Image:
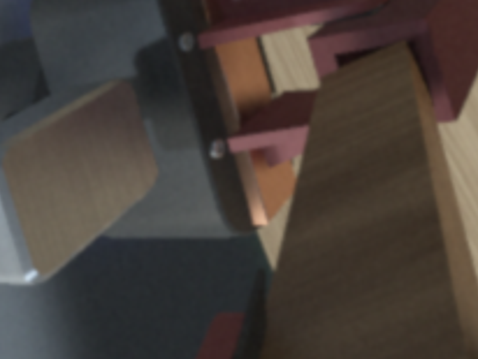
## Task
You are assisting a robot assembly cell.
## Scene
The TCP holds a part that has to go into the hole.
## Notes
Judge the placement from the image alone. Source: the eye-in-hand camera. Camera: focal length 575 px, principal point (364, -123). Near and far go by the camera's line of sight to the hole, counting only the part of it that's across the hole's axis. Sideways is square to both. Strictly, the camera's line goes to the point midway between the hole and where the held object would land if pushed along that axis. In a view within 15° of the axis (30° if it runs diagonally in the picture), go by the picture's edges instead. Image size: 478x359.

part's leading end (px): (376, 88)
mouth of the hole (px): (382, 79)
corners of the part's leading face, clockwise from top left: (320, 76), (404, 40), (431, 100), (347, 136)
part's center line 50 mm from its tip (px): (378, 209)
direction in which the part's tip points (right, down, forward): [0.01, -0.02, 1.00]
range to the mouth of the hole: 15.4 cm
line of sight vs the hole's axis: 32 degrees
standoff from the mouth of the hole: 5 mm
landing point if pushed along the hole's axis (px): (382, 79)

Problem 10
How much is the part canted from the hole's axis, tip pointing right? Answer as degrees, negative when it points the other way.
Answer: -14

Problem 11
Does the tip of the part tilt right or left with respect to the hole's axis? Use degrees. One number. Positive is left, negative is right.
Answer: 14

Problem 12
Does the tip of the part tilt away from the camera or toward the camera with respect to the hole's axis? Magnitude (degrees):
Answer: away, 17 degrees

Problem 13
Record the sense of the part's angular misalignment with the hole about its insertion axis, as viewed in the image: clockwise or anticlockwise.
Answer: anticlockwise

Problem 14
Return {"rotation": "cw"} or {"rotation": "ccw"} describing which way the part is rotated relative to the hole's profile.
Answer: {"rotation": "ccw"}
